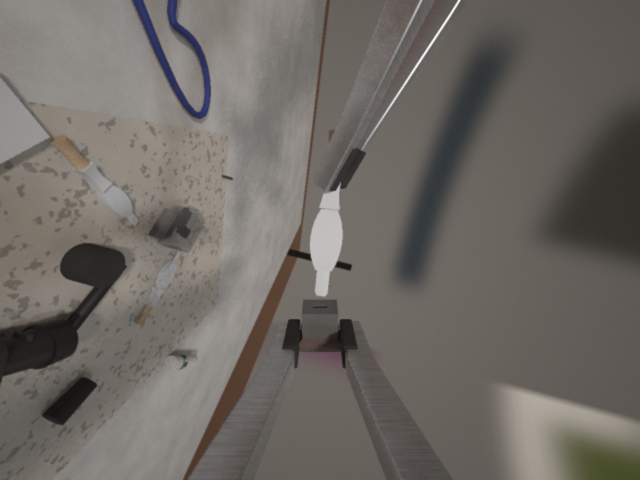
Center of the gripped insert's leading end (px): [320, 295]
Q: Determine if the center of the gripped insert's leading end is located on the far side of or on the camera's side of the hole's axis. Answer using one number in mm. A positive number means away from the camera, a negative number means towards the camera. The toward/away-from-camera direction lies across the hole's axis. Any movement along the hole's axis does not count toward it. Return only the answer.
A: 8.0
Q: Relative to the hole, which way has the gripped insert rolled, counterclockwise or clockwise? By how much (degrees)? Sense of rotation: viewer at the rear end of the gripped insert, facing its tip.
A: Unclear from this view: probably between 25° clockwise and 3° counterclockwise. A closer look or another angle would help.
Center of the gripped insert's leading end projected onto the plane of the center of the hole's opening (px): [320, 297]
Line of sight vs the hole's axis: 53°
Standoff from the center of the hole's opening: 0.8 mm
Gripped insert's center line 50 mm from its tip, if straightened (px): [320, 203]
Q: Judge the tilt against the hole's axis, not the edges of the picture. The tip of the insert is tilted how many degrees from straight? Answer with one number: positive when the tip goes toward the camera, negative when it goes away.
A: +17°
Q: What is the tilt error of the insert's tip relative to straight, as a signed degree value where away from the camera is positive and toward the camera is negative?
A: -17°
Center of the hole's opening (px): [319, 306]
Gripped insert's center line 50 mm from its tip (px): [330, 202]
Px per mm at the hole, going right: 2.0
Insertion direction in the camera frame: [0.00, 0.93, 0.37]
